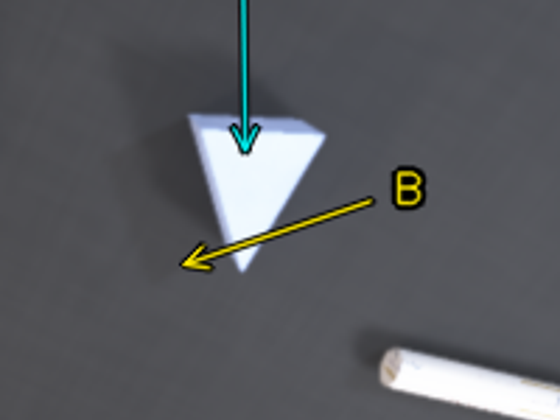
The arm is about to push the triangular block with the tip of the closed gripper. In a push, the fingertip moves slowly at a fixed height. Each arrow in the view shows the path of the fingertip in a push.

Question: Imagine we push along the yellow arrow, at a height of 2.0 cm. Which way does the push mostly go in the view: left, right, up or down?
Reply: left

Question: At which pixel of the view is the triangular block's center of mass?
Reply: (246, 171)

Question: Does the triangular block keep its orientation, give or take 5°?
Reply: No
